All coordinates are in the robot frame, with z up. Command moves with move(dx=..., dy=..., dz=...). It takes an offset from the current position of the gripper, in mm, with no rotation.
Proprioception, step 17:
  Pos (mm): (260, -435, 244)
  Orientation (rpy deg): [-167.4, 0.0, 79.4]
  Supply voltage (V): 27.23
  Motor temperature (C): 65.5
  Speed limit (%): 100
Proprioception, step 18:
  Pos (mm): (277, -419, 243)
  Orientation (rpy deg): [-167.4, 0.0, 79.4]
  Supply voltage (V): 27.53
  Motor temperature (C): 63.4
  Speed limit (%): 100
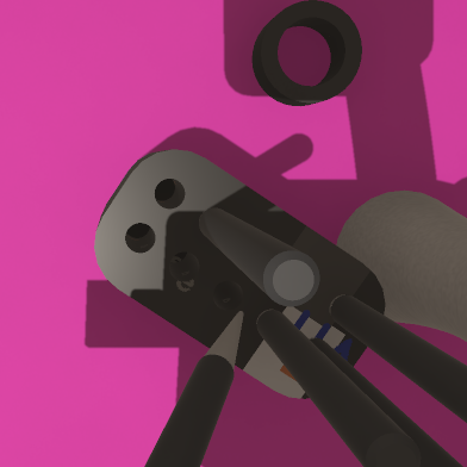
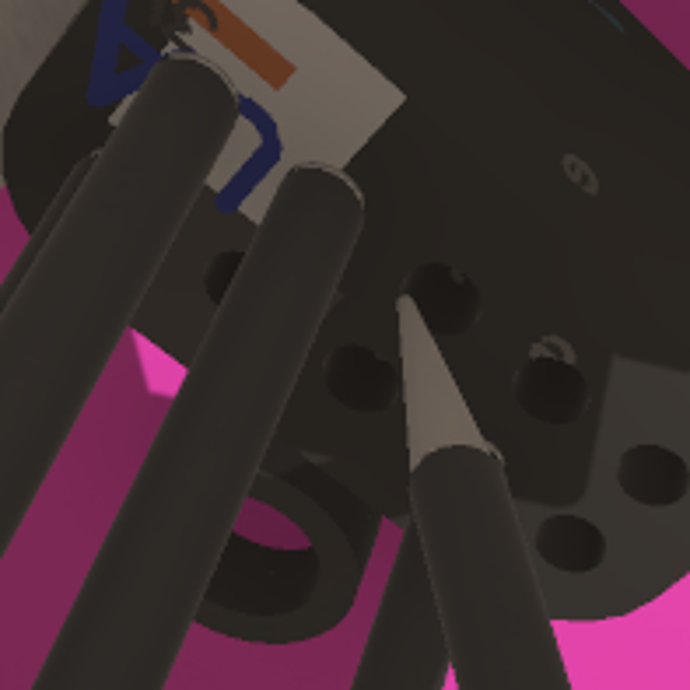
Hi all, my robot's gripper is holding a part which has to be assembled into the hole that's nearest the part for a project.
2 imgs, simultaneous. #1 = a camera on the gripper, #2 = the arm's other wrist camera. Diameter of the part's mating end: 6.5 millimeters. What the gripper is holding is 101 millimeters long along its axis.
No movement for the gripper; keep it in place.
move(dx=0, dy=0, dz=0)
